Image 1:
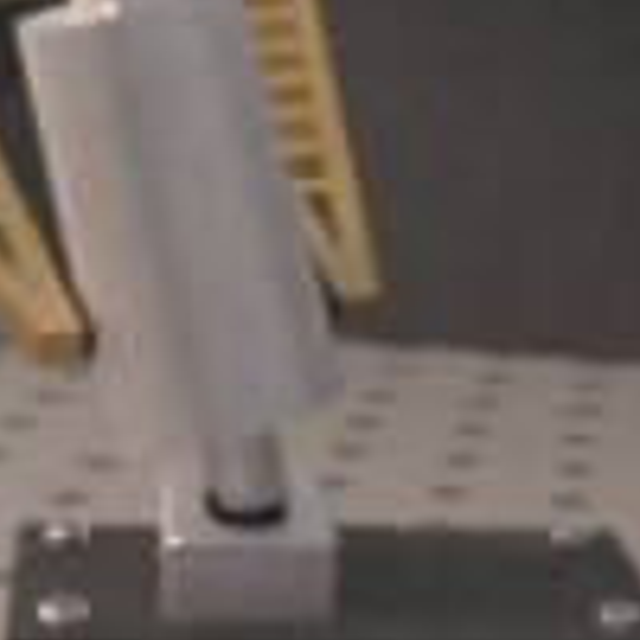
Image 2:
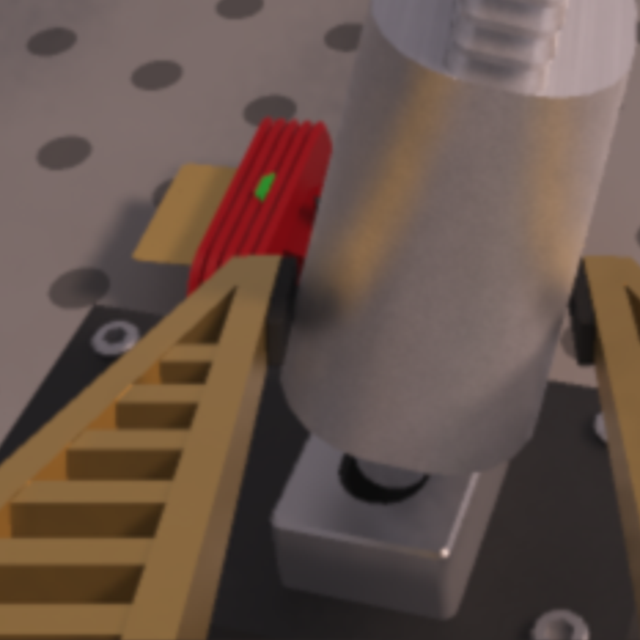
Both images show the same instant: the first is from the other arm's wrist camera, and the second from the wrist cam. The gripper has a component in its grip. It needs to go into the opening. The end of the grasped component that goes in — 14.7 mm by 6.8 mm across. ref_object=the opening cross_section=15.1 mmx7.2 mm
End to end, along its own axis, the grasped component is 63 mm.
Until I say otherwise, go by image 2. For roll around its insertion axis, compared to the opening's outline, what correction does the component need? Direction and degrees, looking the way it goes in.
Clockwise 10°
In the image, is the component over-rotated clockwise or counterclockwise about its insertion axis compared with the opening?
counterclockwise
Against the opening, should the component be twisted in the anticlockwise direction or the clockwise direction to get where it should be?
clockwise
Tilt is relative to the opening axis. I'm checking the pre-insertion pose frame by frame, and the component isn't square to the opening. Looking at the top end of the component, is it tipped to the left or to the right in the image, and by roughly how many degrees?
To the right, about 14°
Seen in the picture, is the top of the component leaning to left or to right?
right
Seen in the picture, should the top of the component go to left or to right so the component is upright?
left
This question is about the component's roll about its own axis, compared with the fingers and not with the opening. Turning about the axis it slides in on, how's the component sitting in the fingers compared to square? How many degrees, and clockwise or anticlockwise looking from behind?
7 degrees clockwise
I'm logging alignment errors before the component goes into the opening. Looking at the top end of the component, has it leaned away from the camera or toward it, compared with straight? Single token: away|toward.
toward
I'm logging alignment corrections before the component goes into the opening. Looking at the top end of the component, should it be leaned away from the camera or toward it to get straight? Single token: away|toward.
away
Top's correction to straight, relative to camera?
6° away from the camera.
